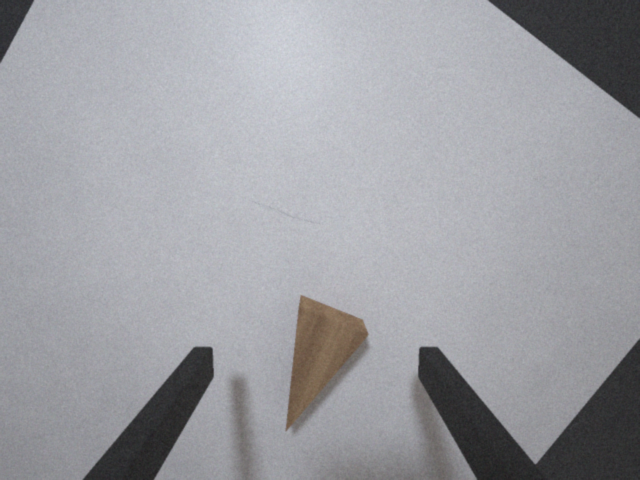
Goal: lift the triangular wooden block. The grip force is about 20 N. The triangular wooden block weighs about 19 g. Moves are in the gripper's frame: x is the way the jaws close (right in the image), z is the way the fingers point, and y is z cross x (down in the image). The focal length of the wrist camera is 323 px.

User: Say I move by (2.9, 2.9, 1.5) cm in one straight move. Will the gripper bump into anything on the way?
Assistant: No.

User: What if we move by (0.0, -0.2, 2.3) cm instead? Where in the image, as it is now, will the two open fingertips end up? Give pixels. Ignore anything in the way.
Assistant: (228, 336) and (403, 336)

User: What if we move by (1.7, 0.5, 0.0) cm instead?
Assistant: (251, 371) and (452, 371)

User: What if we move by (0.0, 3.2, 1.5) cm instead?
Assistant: (226, 404) and (405, 404)
